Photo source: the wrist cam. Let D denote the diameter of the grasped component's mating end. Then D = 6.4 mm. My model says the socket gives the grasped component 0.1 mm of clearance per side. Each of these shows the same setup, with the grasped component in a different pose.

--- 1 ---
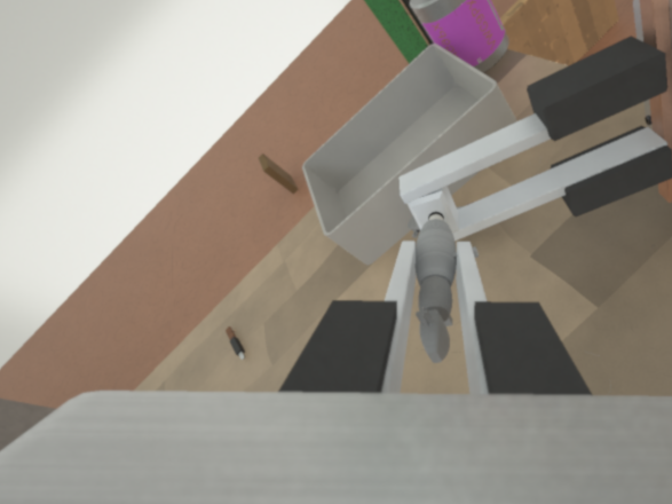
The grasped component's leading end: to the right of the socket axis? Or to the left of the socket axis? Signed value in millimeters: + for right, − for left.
0.0
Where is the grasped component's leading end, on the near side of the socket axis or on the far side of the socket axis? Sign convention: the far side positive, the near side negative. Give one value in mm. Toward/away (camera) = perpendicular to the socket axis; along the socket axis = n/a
0.0

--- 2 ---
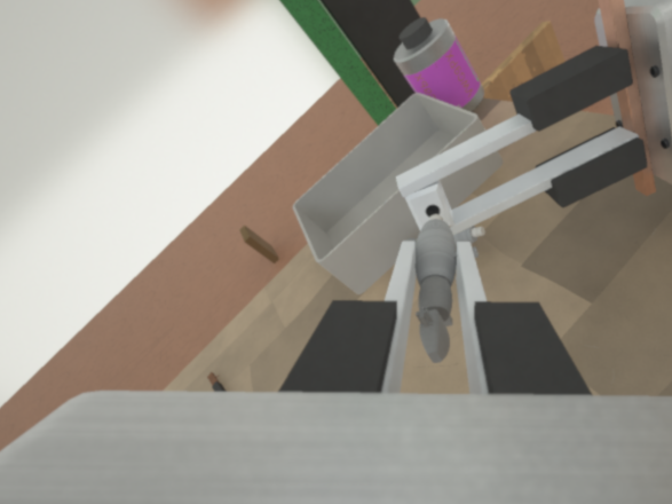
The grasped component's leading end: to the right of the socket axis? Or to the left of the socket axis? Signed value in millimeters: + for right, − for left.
1.1
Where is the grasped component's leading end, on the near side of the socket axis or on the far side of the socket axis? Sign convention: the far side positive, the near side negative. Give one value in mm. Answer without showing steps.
-1.3

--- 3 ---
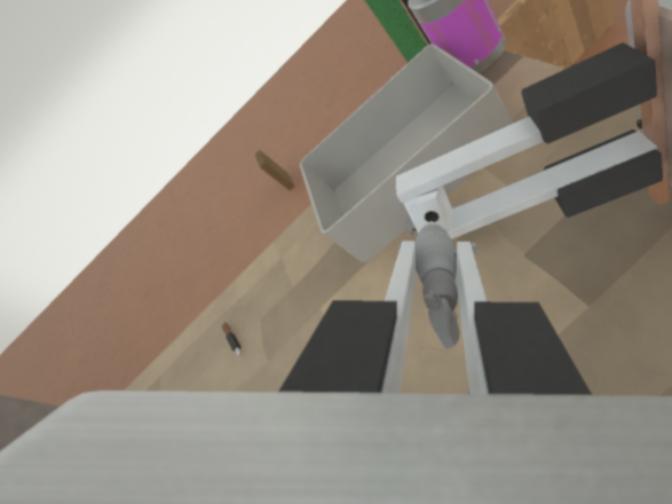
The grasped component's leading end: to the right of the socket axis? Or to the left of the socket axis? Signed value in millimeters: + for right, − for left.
-0.1
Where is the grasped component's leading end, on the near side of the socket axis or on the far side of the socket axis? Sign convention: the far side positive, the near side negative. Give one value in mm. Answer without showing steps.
2.1

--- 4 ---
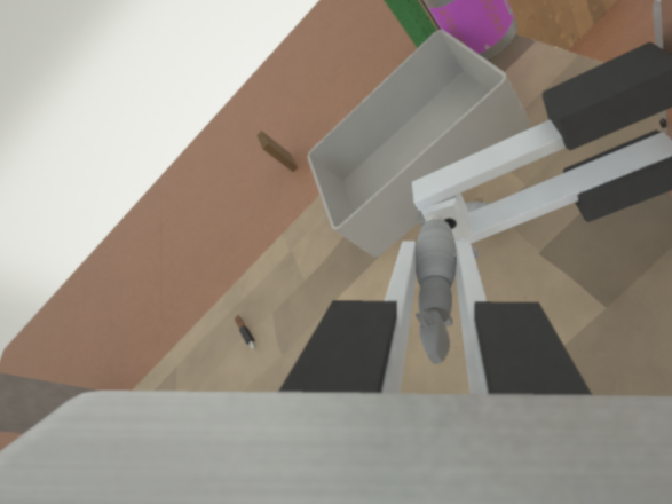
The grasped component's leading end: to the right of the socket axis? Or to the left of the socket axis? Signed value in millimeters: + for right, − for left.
-6.0
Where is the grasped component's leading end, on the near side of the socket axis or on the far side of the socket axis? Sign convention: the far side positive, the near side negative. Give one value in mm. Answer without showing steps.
-3.2

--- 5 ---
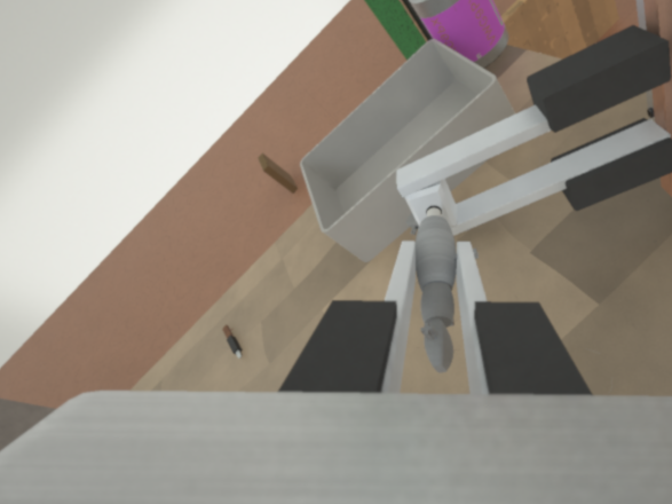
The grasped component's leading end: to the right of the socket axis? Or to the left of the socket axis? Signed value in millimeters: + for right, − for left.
-0.1
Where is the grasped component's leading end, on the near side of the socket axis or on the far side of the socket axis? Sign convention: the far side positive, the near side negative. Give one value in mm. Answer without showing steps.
0.0

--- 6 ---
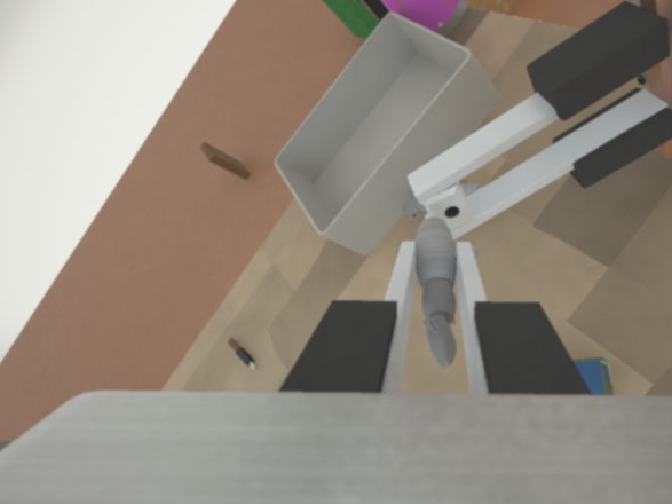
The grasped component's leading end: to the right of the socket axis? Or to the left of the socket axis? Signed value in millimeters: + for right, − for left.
-9.3
